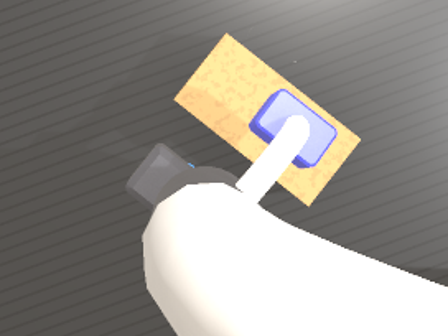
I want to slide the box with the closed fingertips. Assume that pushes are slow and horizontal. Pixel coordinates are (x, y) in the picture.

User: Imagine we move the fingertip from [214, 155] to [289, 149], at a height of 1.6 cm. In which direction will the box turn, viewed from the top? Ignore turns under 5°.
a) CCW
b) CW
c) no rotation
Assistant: a

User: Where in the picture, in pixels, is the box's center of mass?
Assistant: [263, 116]

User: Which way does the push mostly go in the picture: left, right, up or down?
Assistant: right
